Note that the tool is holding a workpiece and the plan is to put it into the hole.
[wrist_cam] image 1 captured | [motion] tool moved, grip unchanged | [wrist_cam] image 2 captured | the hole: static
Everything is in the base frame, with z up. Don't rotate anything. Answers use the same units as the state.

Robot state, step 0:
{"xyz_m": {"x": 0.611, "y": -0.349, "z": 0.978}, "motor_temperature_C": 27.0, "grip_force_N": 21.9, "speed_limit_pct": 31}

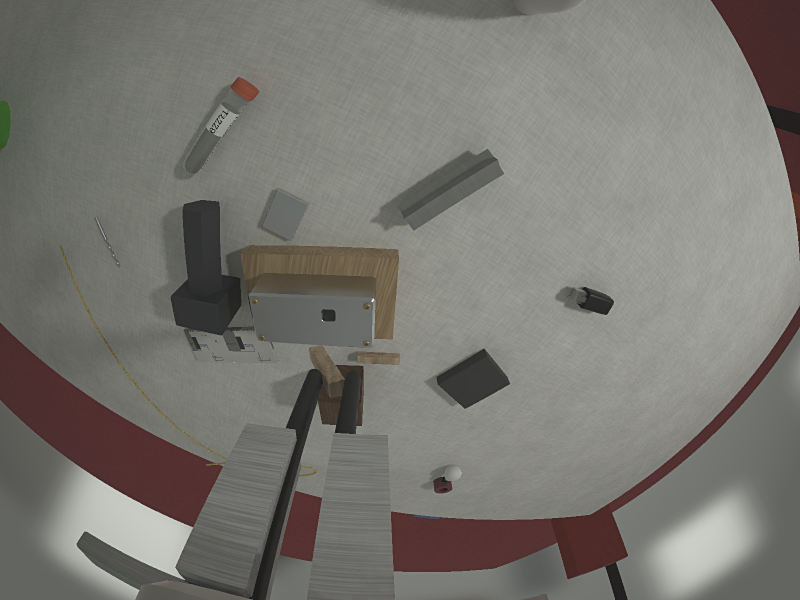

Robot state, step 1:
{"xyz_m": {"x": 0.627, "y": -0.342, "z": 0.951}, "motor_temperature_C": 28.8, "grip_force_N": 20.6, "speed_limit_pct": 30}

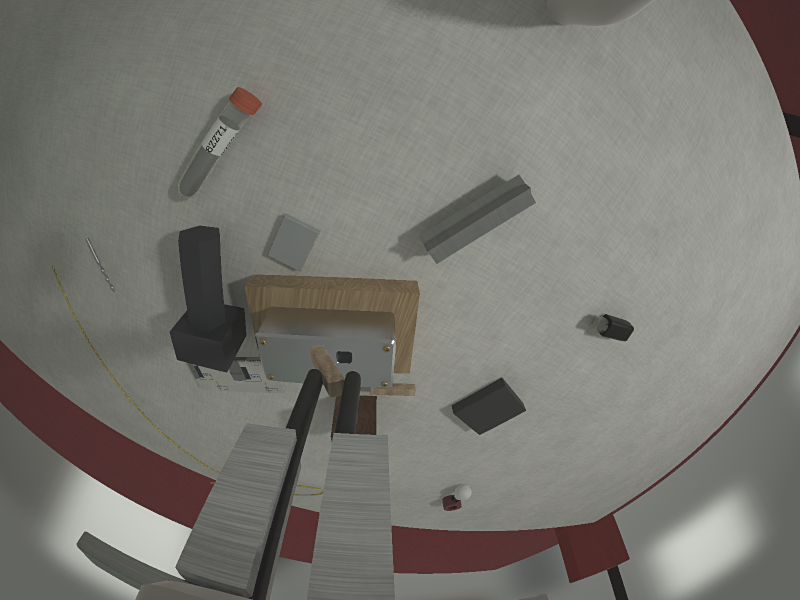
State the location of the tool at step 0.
{"x": 0.611, "y": -0.349, "z": 0.978}
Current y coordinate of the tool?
-0.342 m
